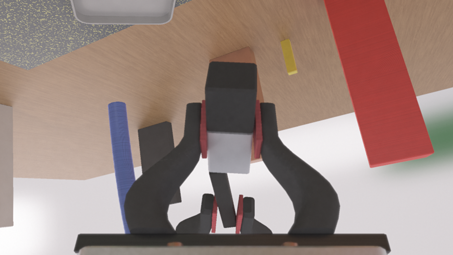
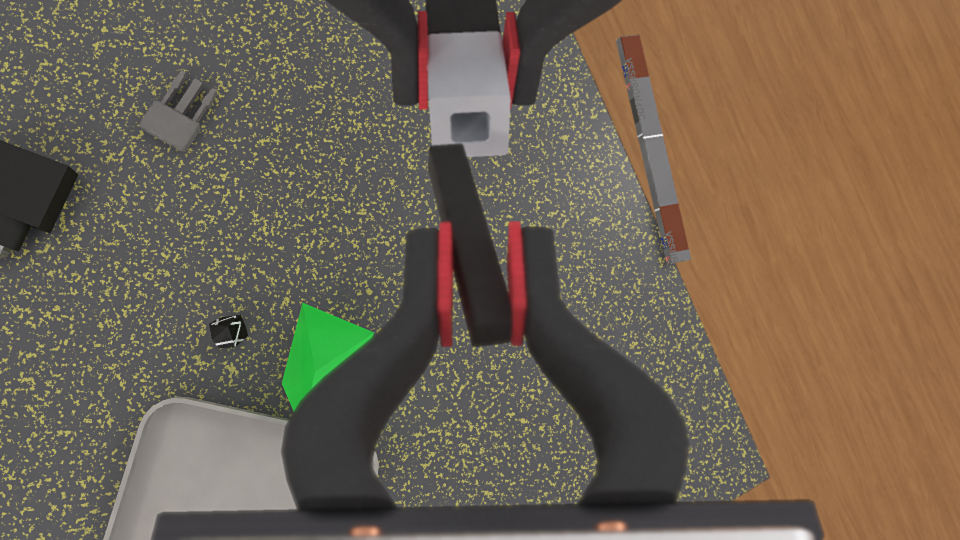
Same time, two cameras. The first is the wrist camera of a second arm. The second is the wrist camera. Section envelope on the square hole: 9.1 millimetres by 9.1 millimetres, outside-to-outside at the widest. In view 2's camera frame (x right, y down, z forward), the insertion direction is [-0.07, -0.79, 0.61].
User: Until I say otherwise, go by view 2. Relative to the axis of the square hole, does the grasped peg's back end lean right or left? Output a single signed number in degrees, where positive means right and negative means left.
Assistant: 9
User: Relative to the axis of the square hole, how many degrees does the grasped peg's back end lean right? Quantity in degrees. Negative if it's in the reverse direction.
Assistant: 9
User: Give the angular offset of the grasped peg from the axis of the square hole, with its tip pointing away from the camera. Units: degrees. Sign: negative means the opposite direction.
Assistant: 0
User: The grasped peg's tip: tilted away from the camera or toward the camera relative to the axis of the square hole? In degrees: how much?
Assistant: 0°
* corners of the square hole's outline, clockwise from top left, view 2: (450, 113), (489, 111), (489, 141), (451, 143)
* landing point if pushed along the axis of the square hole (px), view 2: (443, 131)
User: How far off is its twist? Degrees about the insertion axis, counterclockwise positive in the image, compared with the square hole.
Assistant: -6
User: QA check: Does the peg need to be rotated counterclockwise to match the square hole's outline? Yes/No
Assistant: Yes
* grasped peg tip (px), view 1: (216, 166)
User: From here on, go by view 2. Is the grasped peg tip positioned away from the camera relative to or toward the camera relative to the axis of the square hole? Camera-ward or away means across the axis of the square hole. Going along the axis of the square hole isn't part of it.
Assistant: away
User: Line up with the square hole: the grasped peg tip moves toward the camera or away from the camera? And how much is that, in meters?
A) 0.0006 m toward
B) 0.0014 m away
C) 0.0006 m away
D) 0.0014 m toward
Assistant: A
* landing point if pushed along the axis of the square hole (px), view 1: (216, 155)
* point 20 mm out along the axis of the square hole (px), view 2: (475, 188)
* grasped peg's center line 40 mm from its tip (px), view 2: (482, 293)
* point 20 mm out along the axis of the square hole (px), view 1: (229, 183)
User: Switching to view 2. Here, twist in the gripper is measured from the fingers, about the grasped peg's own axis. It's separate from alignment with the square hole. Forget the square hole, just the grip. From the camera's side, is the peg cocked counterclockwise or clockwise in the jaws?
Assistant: clockwise
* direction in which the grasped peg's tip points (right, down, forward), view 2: [-0.21, -0.77, 0.60]
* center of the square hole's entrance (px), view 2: (470, 127)
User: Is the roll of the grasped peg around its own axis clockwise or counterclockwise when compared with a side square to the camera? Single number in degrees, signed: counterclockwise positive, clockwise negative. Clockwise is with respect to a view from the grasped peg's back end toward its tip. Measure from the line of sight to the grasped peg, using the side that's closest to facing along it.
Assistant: -15
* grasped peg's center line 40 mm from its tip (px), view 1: (227, 212)
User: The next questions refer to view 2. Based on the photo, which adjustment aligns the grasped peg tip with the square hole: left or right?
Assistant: right
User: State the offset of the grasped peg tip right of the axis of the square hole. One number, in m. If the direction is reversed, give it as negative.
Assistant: -0.0063
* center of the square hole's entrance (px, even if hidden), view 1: (229, 157)
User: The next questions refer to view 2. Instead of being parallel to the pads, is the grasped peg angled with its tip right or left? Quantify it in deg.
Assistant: left, 11°
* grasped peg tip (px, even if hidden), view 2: (445, 156)
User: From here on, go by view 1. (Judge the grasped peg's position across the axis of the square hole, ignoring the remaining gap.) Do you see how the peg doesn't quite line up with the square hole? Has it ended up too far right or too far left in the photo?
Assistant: It's ended up too far left.
